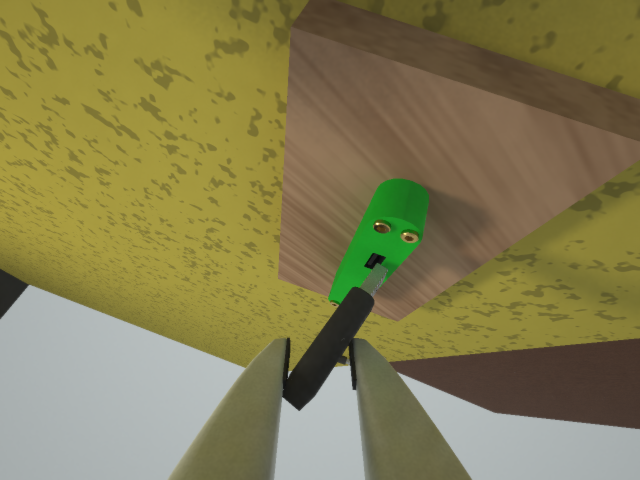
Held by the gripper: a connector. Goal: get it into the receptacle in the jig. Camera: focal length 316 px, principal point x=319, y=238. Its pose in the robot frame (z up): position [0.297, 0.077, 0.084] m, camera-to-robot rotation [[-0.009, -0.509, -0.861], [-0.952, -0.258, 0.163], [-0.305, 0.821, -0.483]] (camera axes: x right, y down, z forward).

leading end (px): x=380, y=272
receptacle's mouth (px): x=374, y=262
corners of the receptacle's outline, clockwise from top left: x=372, y=252, x=386, y=257, x=375, y=270, x=363, y=266
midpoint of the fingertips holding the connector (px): x=319, y=342
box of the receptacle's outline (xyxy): [363, 252, 386, 270]
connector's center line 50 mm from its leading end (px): x=293, y=399
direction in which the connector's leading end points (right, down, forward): [0.59, -0.70, 0.41]
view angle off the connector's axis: 64°
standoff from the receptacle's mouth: 2.3 mm
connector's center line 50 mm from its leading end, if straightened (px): x=342, y=427
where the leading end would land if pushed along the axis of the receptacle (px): x=381, y=267

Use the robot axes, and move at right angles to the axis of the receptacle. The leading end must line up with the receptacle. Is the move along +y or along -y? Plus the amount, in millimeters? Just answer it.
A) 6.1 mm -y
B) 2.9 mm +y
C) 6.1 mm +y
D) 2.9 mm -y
B

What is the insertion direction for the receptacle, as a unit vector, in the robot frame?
[0.00, 0.00, -1.00]

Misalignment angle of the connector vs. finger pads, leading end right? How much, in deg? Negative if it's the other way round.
36

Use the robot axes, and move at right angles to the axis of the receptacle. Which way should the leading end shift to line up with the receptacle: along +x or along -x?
+x

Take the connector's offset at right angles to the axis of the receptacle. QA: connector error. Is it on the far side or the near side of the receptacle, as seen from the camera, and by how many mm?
Far side, 2.6 mm

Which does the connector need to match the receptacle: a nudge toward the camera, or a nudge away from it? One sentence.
It needs a nudge toward the camera.

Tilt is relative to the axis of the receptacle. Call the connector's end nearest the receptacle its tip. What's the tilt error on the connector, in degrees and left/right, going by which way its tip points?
18° right

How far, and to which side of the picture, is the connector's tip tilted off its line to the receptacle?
18° to the right

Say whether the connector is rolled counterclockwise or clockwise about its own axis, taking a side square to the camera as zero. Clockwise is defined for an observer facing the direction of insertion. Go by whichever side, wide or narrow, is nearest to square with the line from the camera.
counterclockwise

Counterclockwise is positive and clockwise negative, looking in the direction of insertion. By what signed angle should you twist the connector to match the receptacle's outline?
-8°

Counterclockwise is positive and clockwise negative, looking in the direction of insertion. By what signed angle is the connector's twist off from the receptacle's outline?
+8°

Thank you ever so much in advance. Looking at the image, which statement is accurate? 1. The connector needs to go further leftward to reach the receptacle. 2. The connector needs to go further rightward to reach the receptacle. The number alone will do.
1

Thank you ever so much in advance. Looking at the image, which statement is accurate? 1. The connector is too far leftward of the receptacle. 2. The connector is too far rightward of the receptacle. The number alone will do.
2

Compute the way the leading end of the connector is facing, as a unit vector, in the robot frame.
[0.00, -0.31, -0.95]
